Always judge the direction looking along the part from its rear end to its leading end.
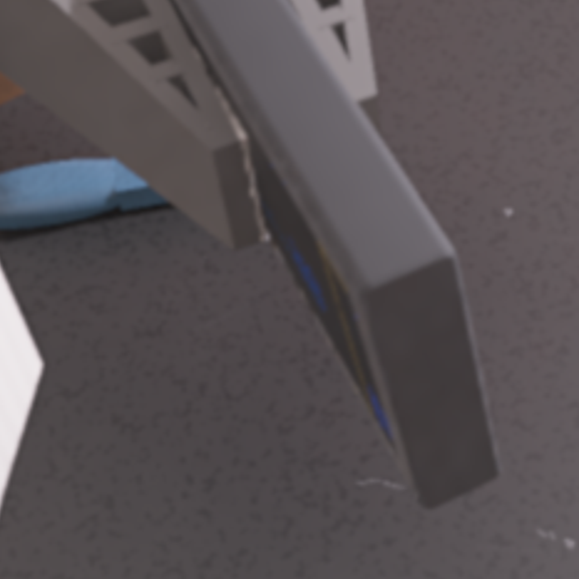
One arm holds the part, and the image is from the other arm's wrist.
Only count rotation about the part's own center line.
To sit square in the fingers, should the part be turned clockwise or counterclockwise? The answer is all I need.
counterclockwise
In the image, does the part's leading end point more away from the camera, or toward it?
toward
